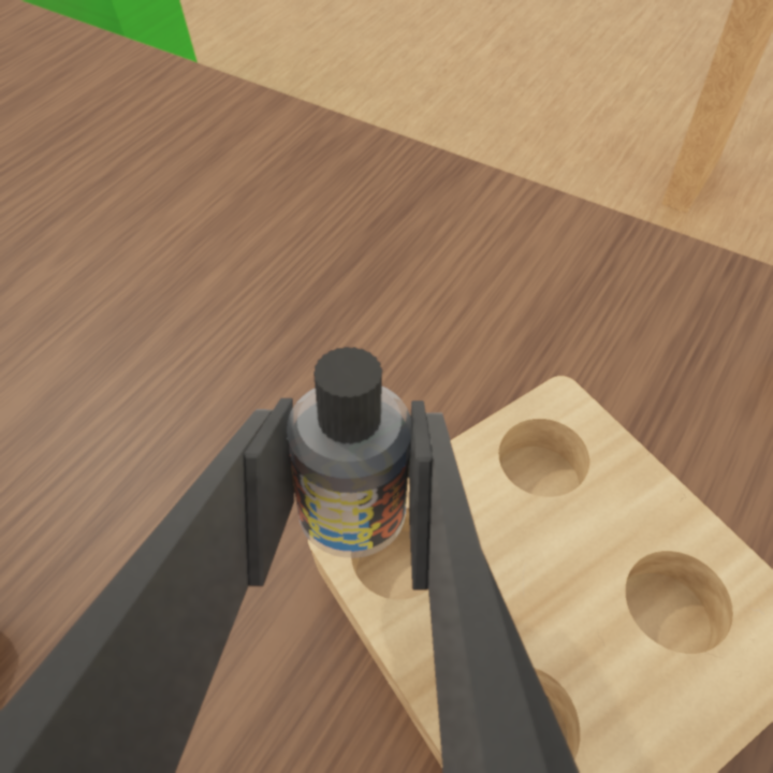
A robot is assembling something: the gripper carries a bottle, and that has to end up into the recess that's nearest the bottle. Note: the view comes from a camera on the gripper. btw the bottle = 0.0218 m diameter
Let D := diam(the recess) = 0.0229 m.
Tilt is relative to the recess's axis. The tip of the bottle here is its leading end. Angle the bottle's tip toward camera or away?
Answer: away
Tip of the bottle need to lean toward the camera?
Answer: No
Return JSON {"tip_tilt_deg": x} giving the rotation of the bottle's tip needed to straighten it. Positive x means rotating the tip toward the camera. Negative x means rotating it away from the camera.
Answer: {"tip_tilt_deg": -5.4}
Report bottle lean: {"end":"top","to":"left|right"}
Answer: {"end":"top","to":"right"}
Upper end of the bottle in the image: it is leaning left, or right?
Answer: right
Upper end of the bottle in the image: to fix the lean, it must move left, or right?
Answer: left
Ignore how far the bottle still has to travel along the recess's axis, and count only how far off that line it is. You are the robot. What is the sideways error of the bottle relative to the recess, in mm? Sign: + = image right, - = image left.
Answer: -9.0 mm
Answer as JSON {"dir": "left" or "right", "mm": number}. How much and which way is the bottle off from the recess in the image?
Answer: {"dir": "left", "mm": 9.0}
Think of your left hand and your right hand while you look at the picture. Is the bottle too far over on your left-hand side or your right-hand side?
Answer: It's too far over on the left-hand side.
